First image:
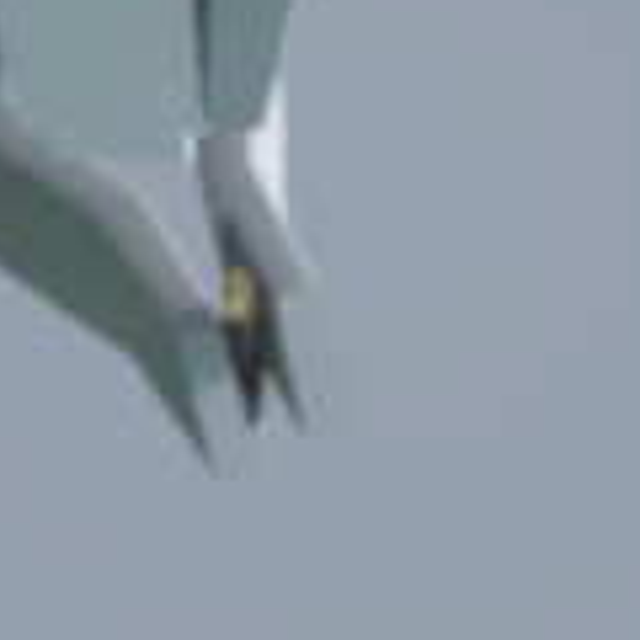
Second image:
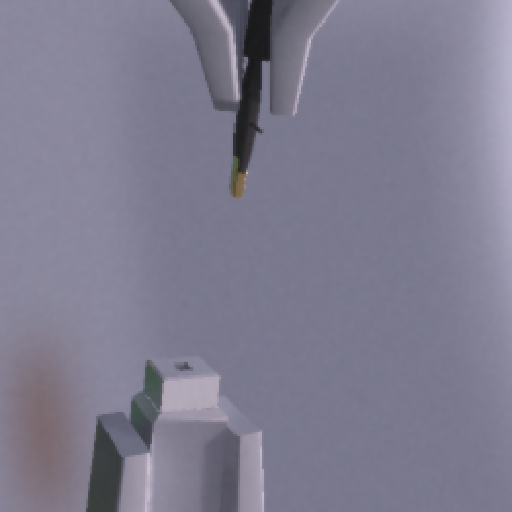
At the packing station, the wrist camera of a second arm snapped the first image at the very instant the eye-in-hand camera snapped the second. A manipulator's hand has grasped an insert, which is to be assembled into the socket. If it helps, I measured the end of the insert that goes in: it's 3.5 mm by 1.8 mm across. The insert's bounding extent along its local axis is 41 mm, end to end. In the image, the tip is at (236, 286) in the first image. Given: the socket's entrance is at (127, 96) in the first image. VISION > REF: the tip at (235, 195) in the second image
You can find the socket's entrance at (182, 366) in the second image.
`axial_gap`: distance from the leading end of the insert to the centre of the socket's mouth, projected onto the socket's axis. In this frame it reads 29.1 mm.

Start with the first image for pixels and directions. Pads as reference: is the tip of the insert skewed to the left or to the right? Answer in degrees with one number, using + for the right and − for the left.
-5

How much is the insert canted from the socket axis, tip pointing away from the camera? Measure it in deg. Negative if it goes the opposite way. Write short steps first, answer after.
Tip at (236, 286)
30 mm back along its center line: (242, 361)
If it were straight, that would be at (244, 419)
The difference has a component of 56.4 px further from the camera
At about 9.49 px/mm, that's 56.4 / 9.49 = 5.9 mm
Its tail end leans asin(5.9 / 30) = 11° that way, so its tip points nearer to the camera
Answer: -11

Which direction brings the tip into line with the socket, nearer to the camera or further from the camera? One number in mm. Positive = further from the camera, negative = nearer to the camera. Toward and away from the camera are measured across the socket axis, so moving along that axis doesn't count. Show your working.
The first image: tip at (236, 286), socket at (127, 96)
The second image: tip at (235, 195), socket at (182, 366)
Let g be the gap along the axis, d the offset away from the first image's camera, and s the offset to the right in the first image
s ≈ 6.8 mm
In the first image it looks 17.0 mm out along the axis: 0.52 g - 0.85 d + 0.04 s = 17.0
In the second image it looks 28.7 mm out along the axis: 0.96 g - 0.28 d + 0.04 s = 28.7
Solving: g = 29.1 mm, d = -1.9 mm
Answer: +1.9
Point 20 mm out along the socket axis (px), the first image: (146, 225)
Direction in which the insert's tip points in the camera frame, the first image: [0.05, -0.29, -0.96]
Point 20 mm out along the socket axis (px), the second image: (193, 247)
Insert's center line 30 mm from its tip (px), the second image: (260, 24)
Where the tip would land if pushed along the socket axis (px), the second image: (221, 361)
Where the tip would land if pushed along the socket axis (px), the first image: (225, 109)
